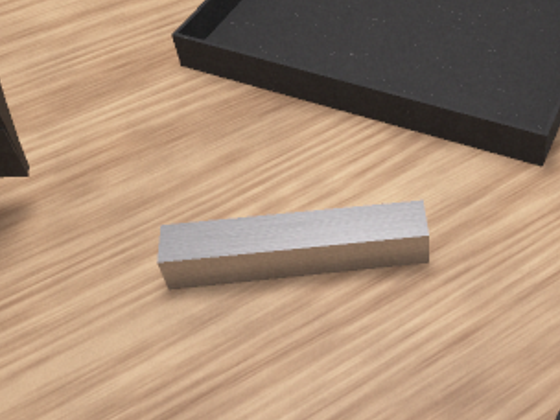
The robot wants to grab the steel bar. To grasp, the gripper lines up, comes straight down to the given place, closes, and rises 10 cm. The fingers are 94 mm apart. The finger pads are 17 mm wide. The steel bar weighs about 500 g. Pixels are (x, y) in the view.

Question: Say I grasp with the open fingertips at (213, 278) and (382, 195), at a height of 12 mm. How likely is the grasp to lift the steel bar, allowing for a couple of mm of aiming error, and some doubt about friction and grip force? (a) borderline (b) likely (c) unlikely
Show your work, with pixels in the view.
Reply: Way in: a finger hits the steel bar at (200, 256).
Answer: c
